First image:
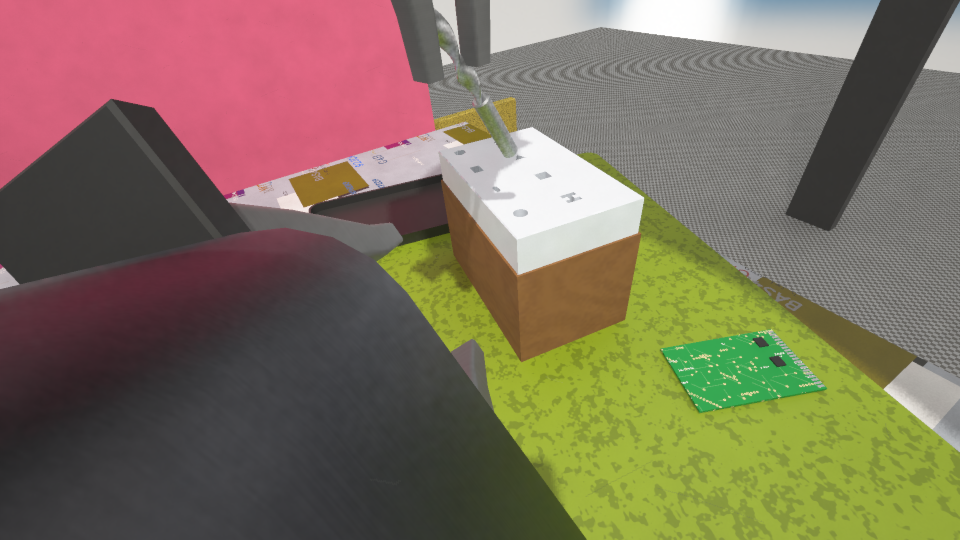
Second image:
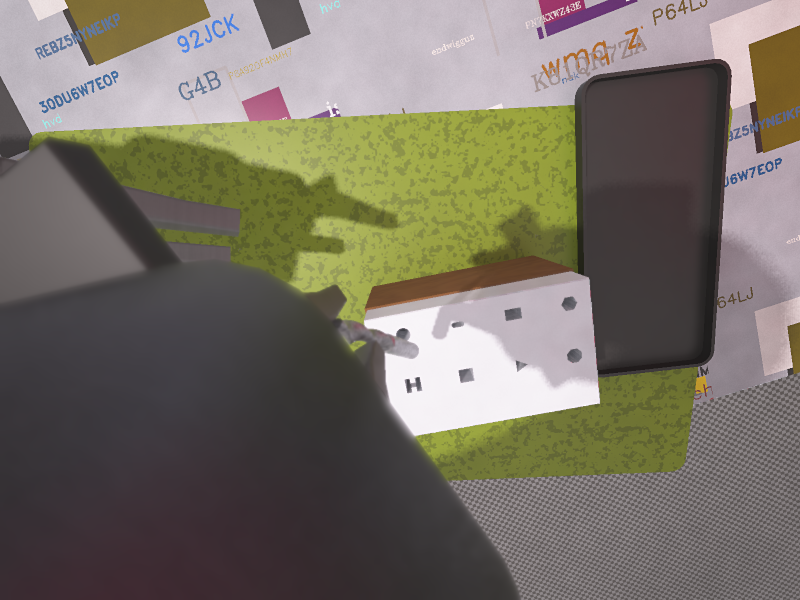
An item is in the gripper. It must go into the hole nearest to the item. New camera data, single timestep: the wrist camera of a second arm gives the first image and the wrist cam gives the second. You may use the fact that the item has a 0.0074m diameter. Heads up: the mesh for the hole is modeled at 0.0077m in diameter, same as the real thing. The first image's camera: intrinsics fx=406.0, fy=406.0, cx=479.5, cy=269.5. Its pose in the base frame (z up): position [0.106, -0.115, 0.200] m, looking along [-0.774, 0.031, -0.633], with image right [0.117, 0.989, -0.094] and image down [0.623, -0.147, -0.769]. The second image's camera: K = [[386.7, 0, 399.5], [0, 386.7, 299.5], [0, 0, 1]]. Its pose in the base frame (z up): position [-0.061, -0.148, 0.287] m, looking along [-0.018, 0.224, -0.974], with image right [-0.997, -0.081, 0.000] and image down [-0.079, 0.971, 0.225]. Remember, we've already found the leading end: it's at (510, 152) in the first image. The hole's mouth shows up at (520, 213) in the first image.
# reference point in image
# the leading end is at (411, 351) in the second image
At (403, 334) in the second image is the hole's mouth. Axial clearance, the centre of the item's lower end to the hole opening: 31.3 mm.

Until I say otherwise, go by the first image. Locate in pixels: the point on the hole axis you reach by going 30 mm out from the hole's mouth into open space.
(518, 157)

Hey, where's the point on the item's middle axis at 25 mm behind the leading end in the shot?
(489, 114)

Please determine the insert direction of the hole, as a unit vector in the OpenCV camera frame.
[0.09, 0.77, 0.63]

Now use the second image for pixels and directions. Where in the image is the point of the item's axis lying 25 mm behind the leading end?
(393, 345)

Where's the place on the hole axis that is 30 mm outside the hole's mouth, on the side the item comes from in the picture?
(403, 355)

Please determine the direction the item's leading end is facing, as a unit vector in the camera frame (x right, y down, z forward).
[0.32, 0.21, 0.92]

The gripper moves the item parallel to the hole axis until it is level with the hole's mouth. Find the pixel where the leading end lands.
(410, 330)

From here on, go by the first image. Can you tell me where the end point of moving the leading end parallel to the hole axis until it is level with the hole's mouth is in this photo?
(513, 210)

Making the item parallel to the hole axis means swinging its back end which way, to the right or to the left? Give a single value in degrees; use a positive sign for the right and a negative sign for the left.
18.9

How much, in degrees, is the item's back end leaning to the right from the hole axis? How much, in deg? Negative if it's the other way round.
-18.9

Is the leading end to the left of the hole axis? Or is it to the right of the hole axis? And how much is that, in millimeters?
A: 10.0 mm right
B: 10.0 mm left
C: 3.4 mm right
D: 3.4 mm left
D

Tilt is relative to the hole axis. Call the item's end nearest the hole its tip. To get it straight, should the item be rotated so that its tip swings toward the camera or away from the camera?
Toward the camera

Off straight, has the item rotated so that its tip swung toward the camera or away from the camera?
Away from the camera

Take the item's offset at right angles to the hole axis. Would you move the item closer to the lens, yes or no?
Yes

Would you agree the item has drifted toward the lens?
No
